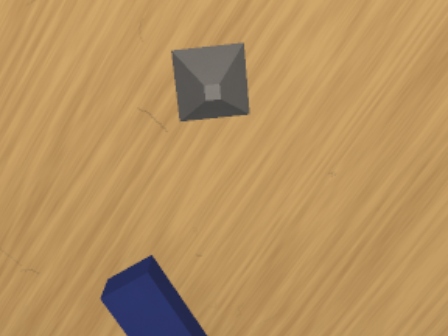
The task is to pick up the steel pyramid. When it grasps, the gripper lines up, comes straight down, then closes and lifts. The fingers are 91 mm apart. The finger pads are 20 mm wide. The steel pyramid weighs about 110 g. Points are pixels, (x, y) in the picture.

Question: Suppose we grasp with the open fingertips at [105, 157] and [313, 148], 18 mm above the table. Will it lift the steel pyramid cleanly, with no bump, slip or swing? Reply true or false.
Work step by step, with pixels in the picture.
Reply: Way in: clear.
Between the pads: nothing. They close 9 mm to the side of it.
Answer: false
